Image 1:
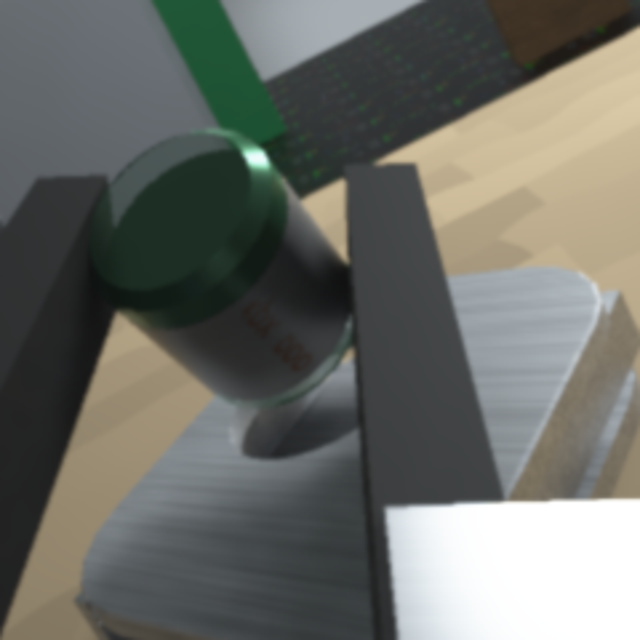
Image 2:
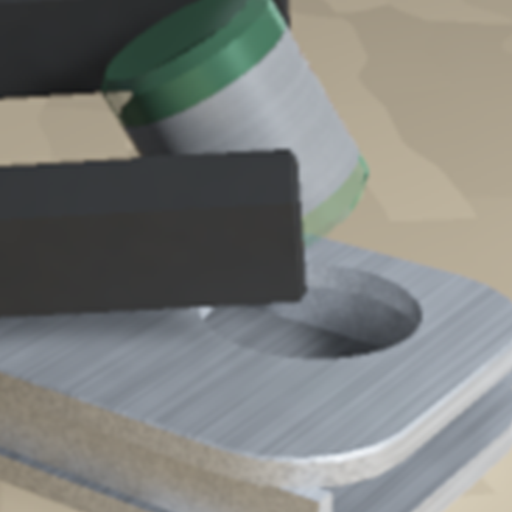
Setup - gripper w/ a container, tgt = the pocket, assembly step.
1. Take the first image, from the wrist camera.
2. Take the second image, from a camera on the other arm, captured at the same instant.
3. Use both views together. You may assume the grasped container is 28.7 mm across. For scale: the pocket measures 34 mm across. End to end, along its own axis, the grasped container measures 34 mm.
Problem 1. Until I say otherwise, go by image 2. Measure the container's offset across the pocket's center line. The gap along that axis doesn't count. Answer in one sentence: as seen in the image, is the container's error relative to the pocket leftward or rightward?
Its error is leftward.
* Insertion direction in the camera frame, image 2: [0.00, 0.96, 0.28]
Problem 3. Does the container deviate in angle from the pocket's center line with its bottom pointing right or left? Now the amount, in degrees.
Right, 30°
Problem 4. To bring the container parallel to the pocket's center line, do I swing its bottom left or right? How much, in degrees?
Left, 30°
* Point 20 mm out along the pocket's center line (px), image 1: (266, 285)
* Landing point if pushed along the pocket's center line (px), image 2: (289, 307)
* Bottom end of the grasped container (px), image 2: (291, 222)
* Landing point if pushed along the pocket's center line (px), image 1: (319, 398)
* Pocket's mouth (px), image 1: (321, 386)
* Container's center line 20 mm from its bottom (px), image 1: (219, 262)
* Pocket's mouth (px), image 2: (310, 308)
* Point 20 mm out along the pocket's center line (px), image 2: (313, 187)
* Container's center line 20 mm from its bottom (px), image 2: (226, 113)
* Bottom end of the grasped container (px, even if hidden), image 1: (280, 326)
